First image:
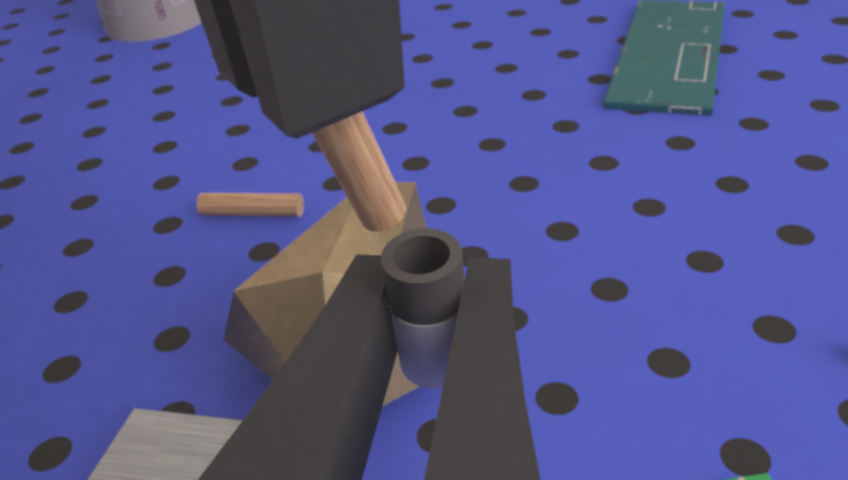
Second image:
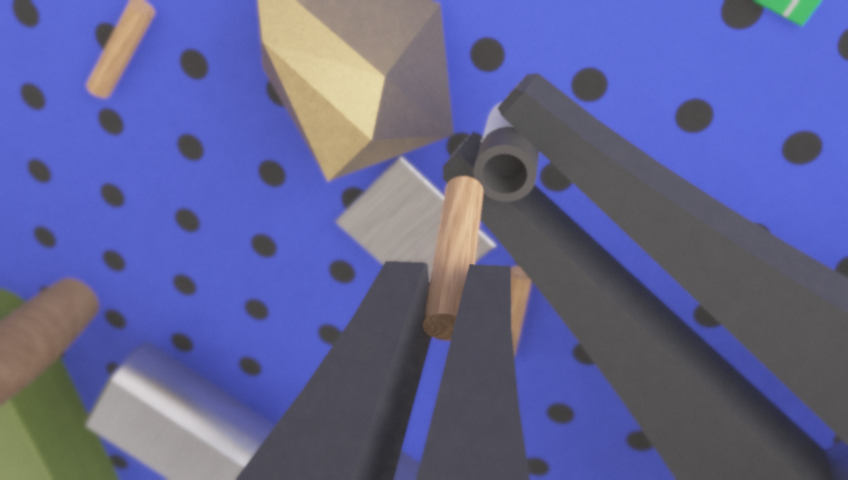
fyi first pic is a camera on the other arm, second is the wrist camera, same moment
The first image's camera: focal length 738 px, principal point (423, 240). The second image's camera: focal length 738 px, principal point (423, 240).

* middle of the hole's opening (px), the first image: (421, 254)
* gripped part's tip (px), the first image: (383, 213)
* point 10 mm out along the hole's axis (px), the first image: (414, 203)
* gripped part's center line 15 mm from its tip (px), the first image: (348, 145)
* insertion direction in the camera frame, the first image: [0.10, 0.75, 0.65]
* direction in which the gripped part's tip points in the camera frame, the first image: [0.28, 0.61, 0.74]
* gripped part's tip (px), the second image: (464, 190)
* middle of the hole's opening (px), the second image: (504, 174)
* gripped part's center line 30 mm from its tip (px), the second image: (447, 308)
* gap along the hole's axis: 0.004 m
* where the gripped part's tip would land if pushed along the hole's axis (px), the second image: (467, 180)
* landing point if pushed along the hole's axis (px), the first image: (386, 234)

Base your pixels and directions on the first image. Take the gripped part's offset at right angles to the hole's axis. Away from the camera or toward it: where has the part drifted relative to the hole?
Away from it

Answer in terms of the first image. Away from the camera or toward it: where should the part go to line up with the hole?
Toward it

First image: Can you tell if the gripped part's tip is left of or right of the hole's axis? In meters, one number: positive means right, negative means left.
-0.005

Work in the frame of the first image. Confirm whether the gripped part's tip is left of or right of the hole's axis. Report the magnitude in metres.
left, 0.005 m

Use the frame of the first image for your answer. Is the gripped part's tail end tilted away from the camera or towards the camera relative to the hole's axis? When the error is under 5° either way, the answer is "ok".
towards

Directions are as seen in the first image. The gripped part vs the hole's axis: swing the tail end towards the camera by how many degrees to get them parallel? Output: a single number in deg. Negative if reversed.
-8

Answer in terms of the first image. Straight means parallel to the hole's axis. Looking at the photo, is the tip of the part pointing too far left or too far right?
It's pointing too far right.

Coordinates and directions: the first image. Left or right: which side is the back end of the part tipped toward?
Left

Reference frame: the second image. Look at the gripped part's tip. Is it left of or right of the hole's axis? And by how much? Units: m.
left, 0.007 m

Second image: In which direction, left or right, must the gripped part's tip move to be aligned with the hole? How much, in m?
right, 0.007 m
